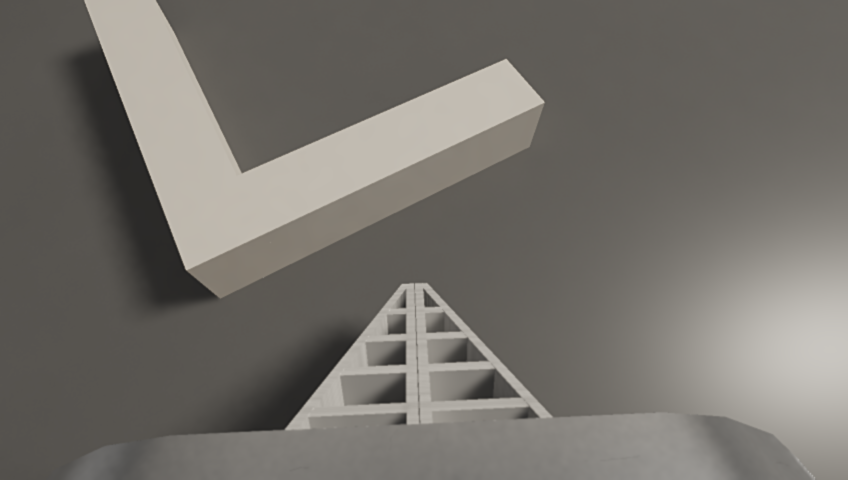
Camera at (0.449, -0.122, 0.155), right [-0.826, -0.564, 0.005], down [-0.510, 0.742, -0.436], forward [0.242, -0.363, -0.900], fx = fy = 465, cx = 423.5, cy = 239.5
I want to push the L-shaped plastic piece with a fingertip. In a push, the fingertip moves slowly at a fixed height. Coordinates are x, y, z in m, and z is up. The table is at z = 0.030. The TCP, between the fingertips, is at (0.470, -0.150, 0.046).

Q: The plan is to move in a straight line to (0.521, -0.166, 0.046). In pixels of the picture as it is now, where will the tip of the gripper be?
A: (300, 161)

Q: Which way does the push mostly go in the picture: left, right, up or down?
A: up

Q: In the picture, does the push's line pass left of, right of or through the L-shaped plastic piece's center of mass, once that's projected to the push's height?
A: Through it

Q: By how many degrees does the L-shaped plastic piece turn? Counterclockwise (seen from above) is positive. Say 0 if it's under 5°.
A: 0
